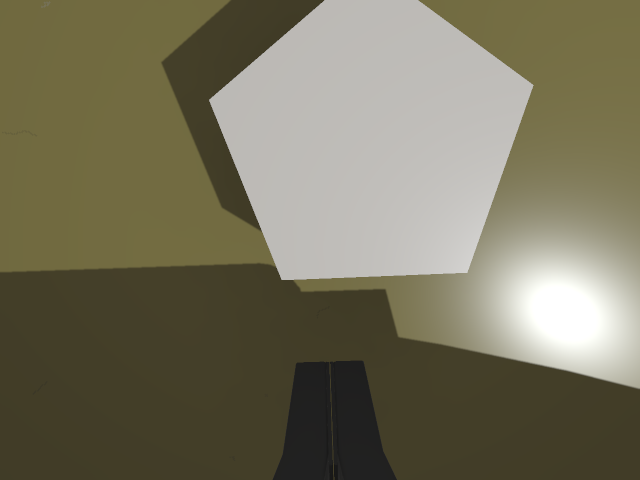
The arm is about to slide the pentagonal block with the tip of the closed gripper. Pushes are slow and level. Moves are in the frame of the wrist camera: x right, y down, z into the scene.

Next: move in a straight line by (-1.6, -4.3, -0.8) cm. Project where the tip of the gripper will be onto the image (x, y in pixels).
(260, 203)

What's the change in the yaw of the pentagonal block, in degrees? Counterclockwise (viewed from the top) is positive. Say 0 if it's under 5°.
-27
